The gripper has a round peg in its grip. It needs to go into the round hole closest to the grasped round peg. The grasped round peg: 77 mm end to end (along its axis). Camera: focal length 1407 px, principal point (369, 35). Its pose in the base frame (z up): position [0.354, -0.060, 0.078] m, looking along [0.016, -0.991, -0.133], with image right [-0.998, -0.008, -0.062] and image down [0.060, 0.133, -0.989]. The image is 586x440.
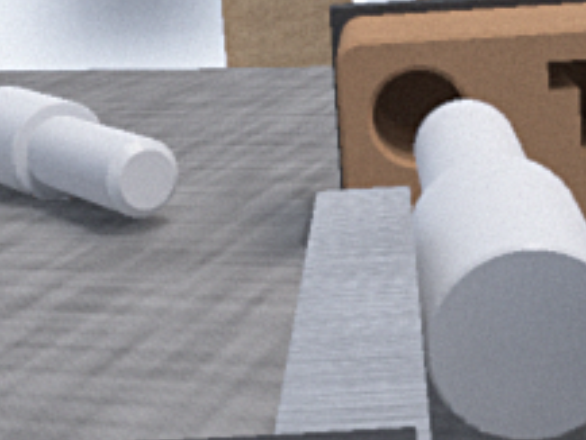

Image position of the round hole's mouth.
(419, 117)
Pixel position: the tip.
(464, 146)
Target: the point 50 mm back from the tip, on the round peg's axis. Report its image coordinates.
(501, 257)
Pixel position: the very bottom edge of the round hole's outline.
(419, 162)
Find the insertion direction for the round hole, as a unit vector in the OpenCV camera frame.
[0.01, -0.13, 0.99]
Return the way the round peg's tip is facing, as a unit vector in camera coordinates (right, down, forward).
[-0.03, -0.21, 0.98]
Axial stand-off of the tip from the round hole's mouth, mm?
Hard to tell from nearly end-on: about 10 to 37 mm. A look from the side would help.
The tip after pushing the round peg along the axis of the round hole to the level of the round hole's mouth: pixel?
(455, 114)
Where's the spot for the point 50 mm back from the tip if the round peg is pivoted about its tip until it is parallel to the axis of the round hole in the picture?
(487, 227)
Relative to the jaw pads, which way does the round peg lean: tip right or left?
left
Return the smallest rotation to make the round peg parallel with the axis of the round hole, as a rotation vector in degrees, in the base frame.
[5, 0, -2]
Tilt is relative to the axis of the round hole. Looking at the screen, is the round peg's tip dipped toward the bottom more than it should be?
No
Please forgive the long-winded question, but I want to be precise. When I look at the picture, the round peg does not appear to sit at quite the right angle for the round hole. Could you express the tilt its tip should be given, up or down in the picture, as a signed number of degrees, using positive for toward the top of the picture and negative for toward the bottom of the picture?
-4.6°
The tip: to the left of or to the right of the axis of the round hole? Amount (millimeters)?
right, 6.6 mm
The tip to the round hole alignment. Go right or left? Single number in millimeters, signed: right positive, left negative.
-6.6
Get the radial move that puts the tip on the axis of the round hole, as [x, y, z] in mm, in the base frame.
[6.7, 0.0, -0.2]
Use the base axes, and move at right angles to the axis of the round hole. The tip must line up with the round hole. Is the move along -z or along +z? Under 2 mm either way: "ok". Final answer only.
ok
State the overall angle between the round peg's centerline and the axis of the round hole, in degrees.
5.1°
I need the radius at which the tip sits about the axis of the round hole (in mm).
6.7 mm
